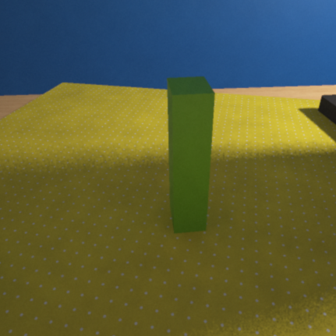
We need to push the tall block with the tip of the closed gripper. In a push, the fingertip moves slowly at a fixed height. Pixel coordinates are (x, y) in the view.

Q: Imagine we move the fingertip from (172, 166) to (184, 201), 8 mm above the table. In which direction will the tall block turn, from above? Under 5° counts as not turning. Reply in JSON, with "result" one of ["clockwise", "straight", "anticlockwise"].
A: {"result": "straight"}
